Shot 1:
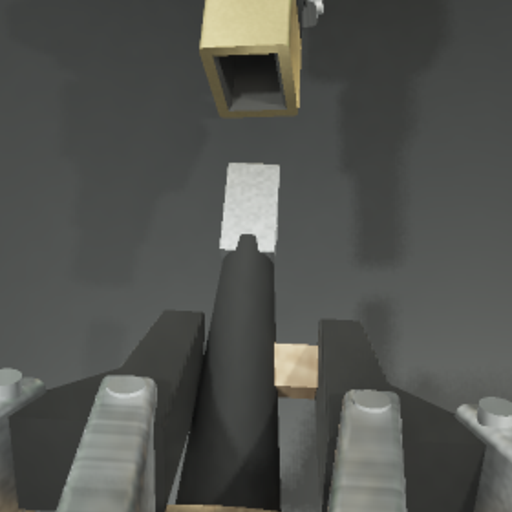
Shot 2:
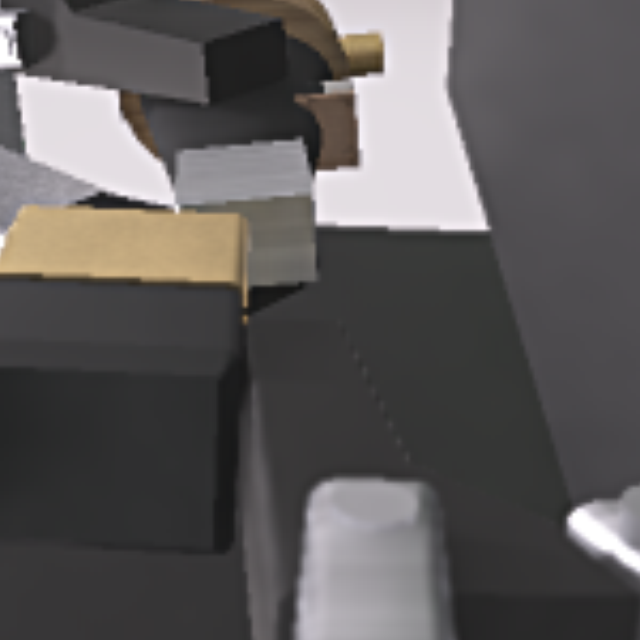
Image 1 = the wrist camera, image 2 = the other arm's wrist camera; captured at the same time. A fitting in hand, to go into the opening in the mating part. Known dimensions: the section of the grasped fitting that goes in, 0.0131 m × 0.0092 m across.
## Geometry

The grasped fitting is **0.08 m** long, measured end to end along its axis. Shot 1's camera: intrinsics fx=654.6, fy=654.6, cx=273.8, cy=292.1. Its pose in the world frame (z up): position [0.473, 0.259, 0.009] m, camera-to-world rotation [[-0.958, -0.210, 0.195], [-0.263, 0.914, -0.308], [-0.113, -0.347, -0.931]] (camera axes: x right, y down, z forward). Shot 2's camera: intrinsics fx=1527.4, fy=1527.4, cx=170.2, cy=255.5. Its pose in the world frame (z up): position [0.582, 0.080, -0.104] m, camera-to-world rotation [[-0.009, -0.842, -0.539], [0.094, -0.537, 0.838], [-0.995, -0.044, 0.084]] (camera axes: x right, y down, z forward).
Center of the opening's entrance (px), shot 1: (251, 84)
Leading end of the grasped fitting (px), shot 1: (255, 183)
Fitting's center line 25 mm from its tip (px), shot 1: (245, 304)
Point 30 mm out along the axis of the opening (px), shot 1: (240, 229)
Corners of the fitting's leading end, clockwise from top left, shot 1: (230, 162), (278, 164), (277, 201), (233, 199)
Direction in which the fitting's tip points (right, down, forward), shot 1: [0.06, -0.91, 0.41]
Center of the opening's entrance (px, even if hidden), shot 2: (131, 296)
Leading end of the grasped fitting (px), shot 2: (248, 243)
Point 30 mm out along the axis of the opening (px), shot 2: (158, 190)
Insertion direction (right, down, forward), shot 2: [-0.07, 0.34, -0.94]
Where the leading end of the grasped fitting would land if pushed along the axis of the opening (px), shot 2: (244, 303)
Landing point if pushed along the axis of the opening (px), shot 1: (259, 116)
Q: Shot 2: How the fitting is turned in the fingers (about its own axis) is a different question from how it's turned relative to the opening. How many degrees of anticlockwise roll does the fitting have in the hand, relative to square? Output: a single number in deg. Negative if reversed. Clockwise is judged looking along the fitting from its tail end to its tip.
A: 0.0
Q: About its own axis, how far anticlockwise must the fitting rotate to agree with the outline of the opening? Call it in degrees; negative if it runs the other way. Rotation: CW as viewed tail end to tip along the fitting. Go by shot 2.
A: 7.2
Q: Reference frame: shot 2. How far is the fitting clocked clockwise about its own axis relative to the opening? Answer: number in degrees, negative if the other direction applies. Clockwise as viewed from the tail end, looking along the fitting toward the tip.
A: 7.2
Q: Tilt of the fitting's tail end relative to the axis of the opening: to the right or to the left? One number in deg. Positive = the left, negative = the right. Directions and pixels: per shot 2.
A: 2.7
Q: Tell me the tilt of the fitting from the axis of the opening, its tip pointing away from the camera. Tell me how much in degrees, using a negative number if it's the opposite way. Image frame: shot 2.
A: -0.5
